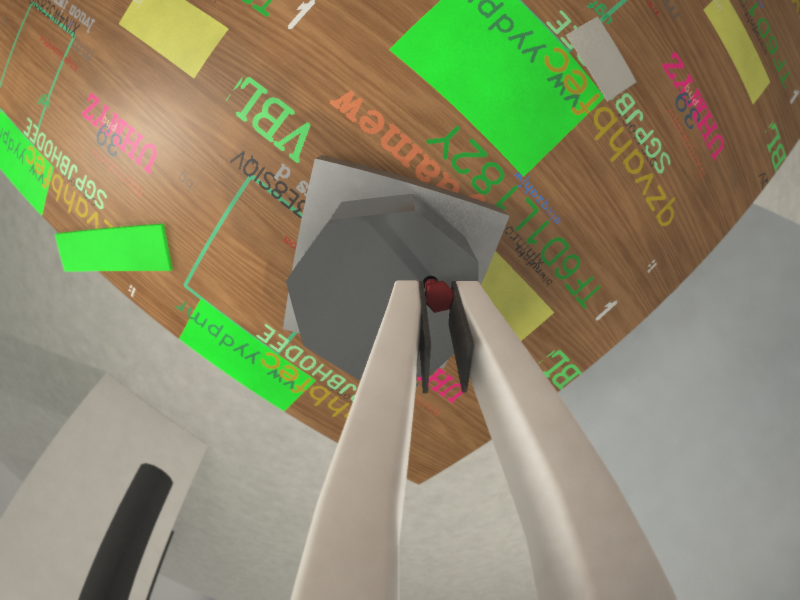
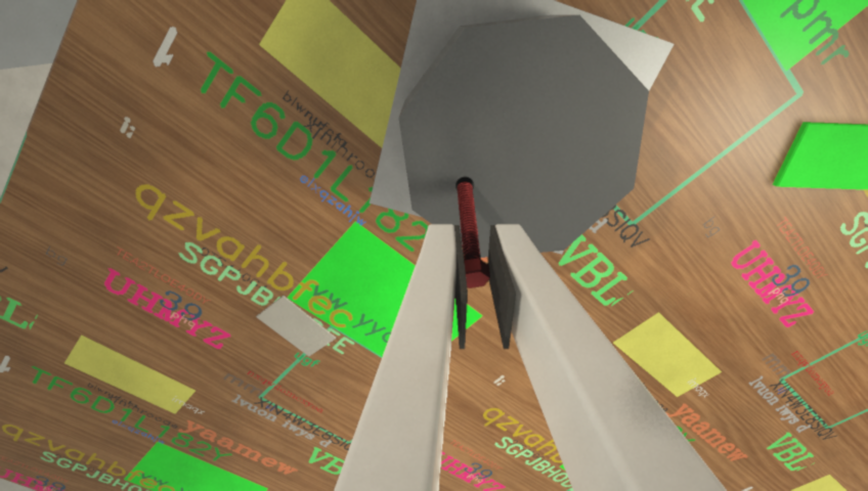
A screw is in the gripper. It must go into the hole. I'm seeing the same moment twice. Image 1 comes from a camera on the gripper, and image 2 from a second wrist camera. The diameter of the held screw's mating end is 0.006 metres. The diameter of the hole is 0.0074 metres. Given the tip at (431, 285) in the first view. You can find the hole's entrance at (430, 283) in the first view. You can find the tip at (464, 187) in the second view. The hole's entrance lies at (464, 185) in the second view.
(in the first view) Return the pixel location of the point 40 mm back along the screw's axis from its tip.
(438, 296)
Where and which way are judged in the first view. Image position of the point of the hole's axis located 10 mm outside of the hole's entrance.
(432, 293)
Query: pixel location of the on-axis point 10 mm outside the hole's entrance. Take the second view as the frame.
(466, 195)
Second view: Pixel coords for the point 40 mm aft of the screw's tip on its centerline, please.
(473, 273)
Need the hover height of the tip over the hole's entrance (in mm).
2 mm
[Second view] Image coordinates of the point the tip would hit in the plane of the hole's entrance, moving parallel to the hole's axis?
(464, 185)
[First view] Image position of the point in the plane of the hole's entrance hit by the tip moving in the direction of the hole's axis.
(431, 283)
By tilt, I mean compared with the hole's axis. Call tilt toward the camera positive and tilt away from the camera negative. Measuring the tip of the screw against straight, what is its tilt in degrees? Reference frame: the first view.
-20°
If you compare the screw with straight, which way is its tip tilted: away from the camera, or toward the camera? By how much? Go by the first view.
Away from the camera, 20 degrees
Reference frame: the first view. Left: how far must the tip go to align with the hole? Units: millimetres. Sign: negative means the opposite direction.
0
